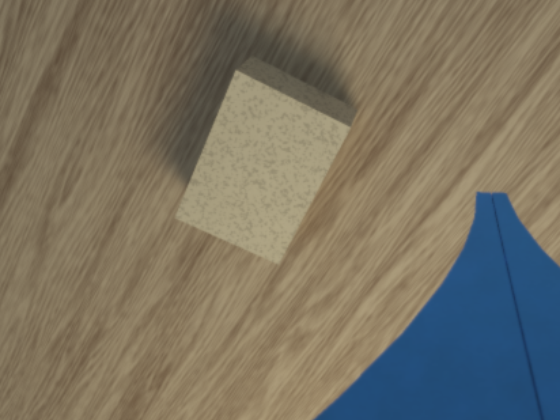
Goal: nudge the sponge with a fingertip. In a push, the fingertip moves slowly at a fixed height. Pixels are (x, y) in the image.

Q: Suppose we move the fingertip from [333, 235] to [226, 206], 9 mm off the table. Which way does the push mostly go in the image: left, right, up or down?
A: left

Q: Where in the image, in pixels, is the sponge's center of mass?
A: [265, 163]

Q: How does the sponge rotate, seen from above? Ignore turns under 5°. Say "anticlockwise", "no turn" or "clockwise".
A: clockwise
